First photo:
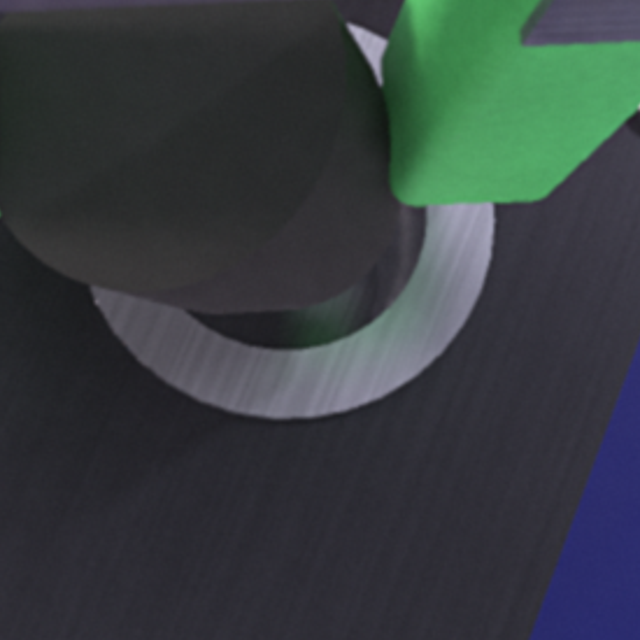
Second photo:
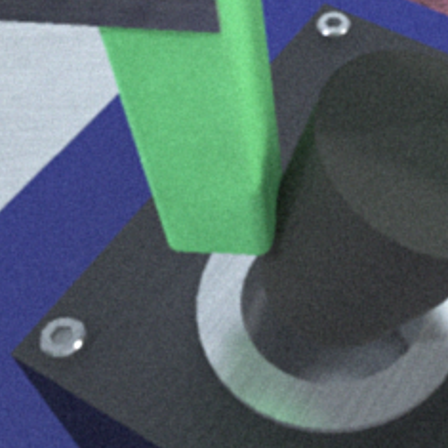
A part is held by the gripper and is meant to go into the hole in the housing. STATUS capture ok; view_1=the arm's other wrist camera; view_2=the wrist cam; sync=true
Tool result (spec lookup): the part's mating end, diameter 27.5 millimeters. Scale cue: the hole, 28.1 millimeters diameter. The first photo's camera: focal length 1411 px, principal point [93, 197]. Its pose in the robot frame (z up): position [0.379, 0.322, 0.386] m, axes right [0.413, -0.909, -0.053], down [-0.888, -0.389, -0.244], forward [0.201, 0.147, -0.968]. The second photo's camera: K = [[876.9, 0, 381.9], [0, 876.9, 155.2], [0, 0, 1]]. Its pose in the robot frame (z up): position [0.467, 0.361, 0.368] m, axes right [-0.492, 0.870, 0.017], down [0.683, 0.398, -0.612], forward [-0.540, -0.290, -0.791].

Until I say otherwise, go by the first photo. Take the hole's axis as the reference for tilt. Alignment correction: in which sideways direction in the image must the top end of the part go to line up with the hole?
Right

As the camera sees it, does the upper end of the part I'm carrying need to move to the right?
Yes
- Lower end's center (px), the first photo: [285, 193]
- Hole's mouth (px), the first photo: [282, 207]
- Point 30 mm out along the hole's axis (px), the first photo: [312, 116]
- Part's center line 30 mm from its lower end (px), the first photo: [168, 107]
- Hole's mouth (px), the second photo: [334, 295]
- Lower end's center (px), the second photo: [334, 276]
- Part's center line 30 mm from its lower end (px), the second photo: [419, 164]
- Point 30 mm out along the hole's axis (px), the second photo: [327, 177]
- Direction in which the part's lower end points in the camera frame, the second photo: [-0.38, 0.55, 0.75]
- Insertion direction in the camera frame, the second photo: [-0.02, 0.61, 0.79]
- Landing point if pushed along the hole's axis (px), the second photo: [335, 295]
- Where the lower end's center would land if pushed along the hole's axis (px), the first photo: [281, 208]
